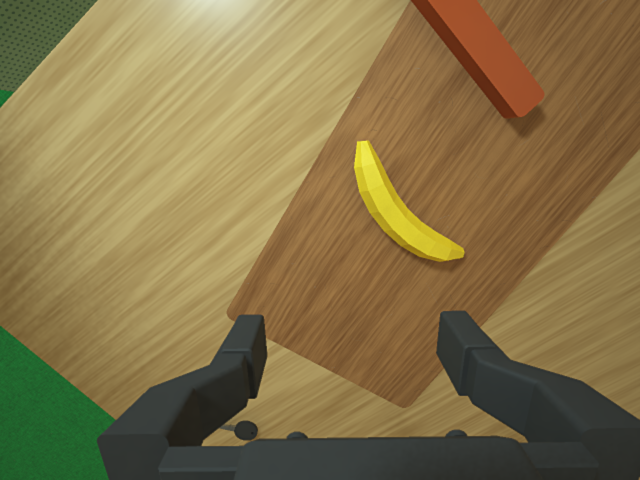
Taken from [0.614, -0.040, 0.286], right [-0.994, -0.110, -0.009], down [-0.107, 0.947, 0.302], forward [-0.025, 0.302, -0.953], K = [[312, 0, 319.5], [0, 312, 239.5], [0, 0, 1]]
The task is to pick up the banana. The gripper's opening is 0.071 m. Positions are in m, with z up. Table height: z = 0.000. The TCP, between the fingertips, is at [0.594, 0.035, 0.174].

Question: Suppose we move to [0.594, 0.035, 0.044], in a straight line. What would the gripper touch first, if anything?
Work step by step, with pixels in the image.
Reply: Path of the gripper's tip: [351, 334] to [337, 239]
Height above the table: 0.174 m to 0.044 m
Nothing is in the way.
Answer: Nothing
